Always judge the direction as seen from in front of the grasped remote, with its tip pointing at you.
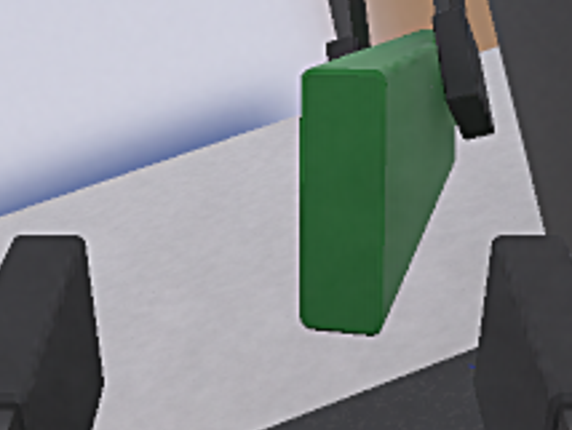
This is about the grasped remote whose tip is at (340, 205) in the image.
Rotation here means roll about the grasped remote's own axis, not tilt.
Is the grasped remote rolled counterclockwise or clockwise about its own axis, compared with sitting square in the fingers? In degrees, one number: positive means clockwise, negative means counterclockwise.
15
